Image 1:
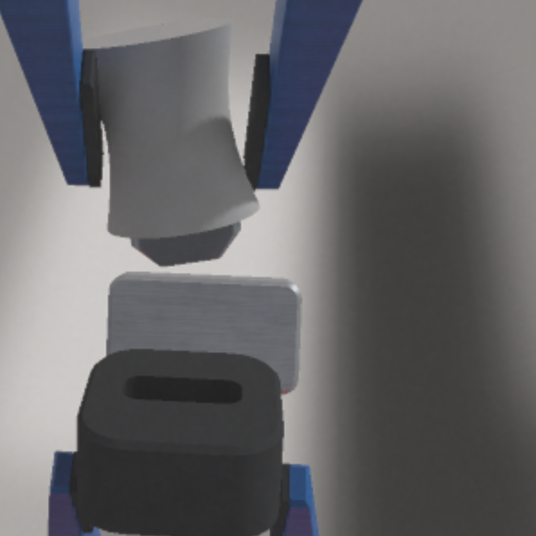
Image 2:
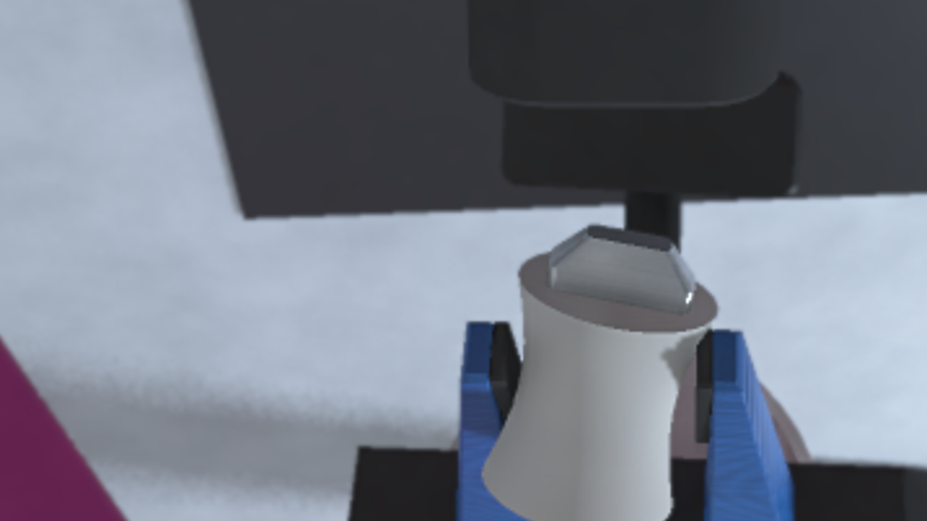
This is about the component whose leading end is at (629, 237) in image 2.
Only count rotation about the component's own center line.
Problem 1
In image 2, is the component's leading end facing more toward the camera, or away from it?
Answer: Toward
